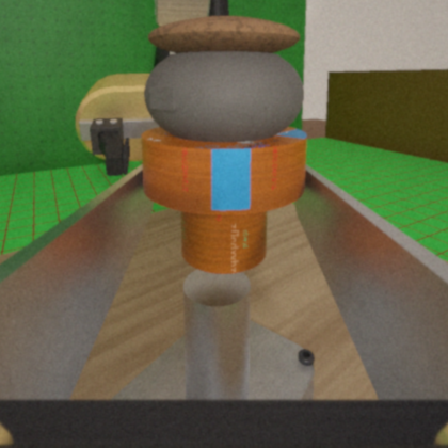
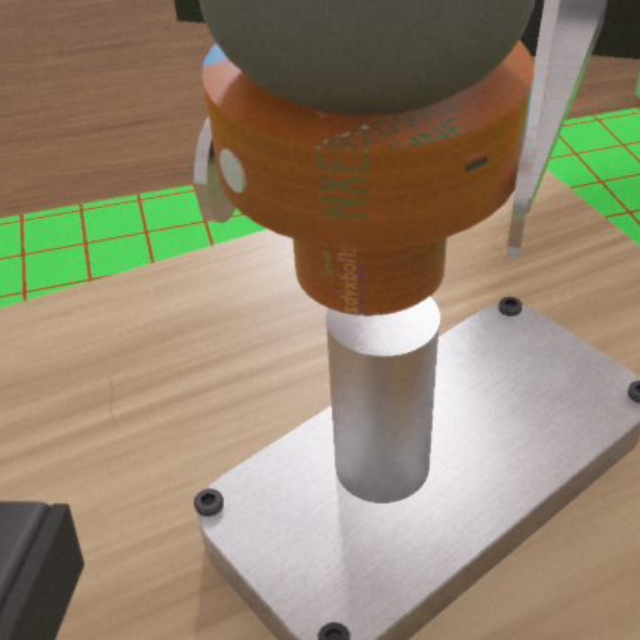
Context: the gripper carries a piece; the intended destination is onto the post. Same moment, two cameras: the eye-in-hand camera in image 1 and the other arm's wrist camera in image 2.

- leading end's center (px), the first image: (224, 250)
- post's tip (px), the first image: (216, 283)
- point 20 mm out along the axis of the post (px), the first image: (216, 228)
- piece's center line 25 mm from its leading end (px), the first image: (224, 177)
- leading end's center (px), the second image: (370, 267)
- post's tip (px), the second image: (382, 316)
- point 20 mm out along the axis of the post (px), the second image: (383, 233)
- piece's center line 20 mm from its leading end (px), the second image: (369, 174)
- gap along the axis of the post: 12 mm
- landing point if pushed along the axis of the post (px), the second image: (370, 315)
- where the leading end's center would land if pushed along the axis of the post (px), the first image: (224, 283)
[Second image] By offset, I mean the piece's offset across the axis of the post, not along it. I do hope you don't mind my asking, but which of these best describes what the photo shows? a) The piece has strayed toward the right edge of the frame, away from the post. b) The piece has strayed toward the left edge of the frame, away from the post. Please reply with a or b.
b
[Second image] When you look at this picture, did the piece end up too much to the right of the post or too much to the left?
left
